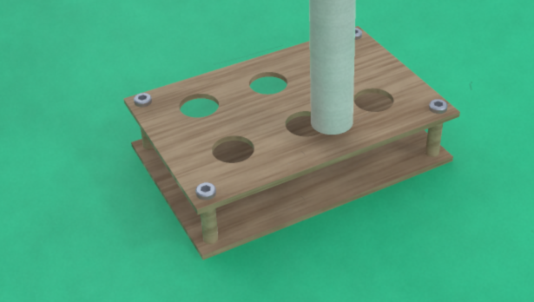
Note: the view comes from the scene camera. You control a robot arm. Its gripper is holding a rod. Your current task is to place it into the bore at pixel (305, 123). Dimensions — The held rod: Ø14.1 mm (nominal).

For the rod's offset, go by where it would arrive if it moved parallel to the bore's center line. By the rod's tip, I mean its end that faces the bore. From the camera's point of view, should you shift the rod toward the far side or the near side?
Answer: The far side
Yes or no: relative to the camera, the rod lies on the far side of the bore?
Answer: No
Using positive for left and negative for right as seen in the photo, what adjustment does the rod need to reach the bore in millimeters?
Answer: +8.9 mm
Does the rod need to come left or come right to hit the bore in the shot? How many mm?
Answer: Left, 8.9 mm
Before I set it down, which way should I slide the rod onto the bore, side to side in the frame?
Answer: Left
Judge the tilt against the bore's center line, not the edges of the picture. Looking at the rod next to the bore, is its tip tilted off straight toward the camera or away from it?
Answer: Its tip is tilted off toward the camera.
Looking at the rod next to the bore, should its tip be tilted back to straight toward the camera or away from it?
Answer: Its tip should be tilted back away from the camera.
